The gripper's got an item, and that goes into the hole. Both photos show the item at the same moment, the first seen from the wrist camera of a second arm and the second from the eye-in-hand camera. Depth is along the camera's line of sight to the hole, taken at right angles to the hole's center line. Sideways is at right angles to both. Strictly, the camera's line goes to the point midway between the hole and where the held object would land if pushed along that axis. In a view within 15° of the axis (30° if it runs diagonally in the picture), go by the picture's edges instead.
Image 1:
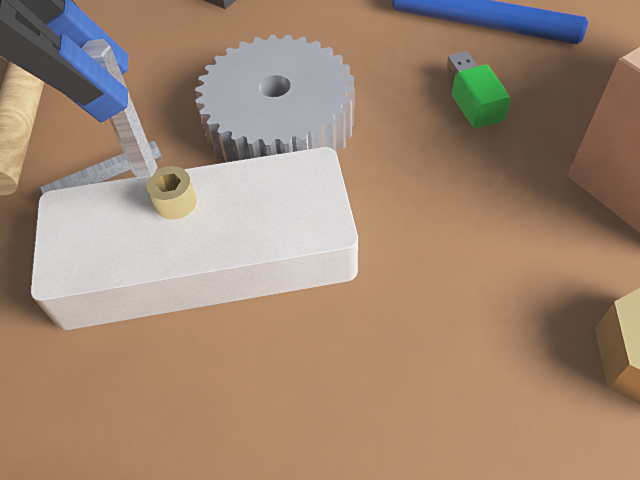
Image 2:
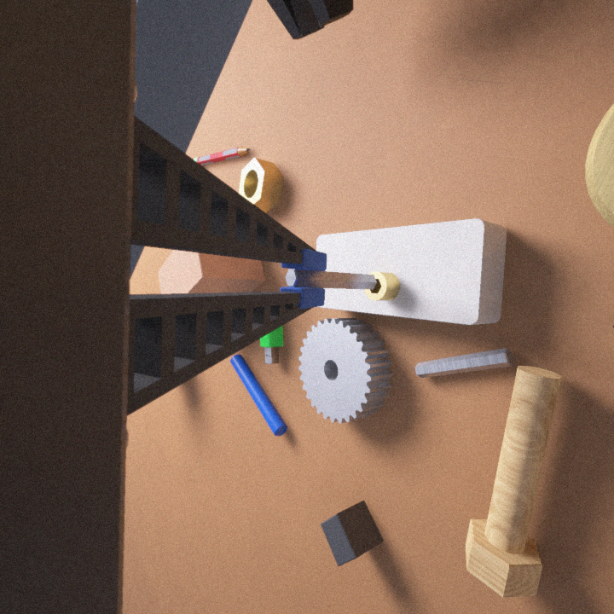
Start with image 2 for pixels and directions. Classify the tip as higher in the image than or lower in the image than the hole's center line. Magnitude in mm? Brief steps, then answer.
Tip at (370, 282), hole at (374, 286)
Gap along the axis ≈ 8.3 mm
Pushed straight in, it lands at (383, 282)
Its miss has a component of 3.7 px up in the image
Scale that way ≈ 2.26 px/mm
Offset = 3.7 / 2.26 = 1.6 mm
Final answer: 1.6 mm higher
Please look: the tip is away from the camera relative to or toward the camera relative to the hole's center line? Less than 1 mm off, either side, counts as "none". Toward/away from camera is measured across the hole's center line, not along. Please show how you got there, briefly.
Image 2: tip at (370, 282), hole at (374, 286)
Image 1: tip at (145, 170), hole at (168, 182)
Let g be the gap along the axis, d the offset away from image 2's camera, and s the offset downward in image 2
s ≈ -1.6 mm
In image 2 it looks 1.8 mm out along the axis: 0.64 g + 0.77 d + 0.01 s = 1.8
In image 1 it looks 5.2 mm out along the axis: 0.67 g - 0.17 d + 0.72 s = 5.2
Solving: g = 8.3 mm, d = -4.6 mm
Final answer: Toward
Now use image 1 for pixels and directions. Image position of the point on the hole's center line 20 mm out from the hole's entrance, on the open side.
(150, 135)
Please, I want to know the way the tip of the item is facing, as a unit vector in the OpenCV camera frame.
[0.04, 0.55, 0.83]
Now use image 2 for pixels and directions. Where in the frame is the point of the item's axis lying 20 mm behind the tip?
(337, 280)
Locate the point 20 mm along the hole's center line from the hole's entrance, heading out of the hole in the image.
(343, 284)
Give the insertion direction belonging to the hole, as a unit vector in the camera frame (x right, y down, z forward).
[0.77, 0.00, 0.63]
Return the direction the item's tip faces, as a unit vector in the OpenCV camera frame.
[0.77, 0.00, 0.63]
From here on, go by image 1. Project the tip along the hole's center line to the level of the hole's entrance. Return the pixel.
(152, 189)
